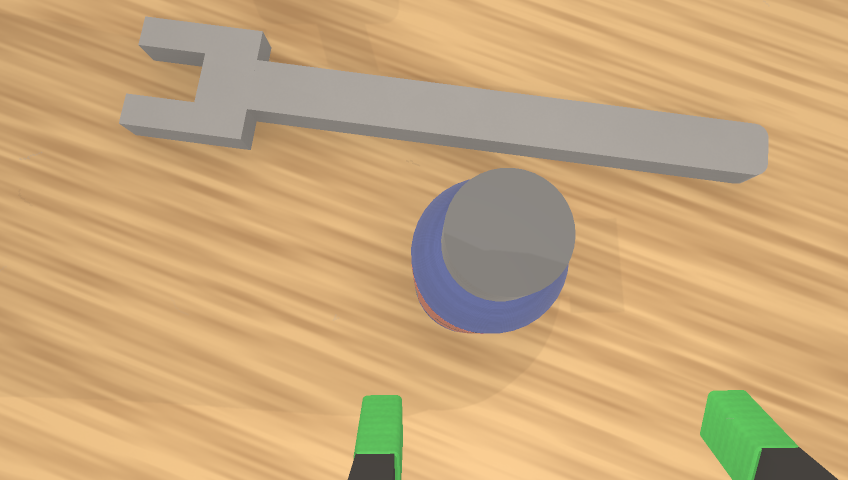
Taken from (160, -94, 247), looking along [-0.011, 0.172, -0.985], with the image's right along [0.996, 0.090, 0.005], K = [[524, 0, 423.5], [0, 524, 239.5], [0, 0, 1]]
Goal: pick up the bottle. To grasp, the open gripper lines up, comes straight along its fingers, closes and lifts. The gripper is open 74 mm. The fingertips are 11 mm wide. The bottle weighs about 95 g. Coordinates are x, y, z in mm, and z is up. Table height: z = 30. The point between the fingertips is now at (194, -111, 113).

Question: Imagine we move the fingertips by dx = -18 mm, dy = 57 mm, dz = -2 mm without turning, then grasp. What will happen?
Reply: It's held firmly, and lifts cleanly.

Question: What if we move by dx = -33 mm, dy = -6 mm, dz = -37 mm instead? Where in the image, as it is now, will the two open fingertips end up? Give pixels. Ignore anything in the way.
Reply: (299, 409) and (535, 405)

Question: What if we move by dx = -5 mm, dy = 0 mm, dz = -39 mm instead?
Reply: (390, 396) and (621, 393)

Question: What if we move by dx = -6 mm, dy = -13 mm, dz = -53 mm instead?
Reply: (388, 429) and (604, 426)
